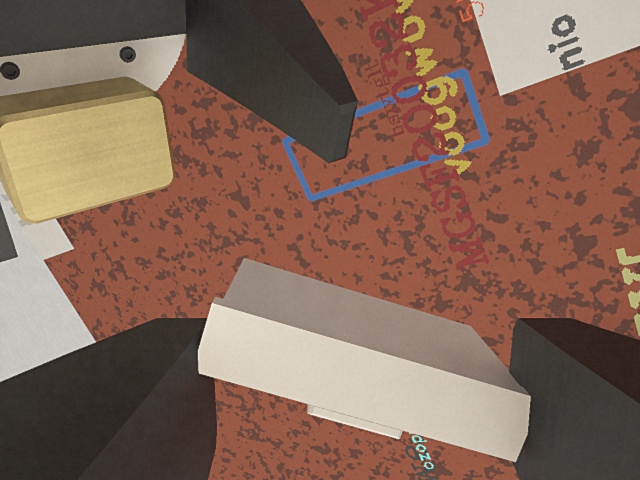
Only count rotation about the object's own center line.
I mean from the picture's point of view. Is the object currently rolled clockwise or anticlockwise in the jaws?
Clockwise
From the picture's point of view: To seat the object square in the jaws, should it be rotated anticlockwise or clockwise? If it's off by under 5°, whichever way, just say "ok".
Anticlockwise
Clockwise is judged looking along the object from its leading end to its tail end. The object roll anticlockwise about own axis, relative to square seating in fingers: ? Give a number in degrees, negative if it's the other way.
18
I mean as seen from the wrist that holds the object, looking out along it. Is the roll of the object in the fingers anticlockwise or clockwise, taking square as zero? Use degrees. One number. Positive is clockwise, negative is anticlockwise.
18
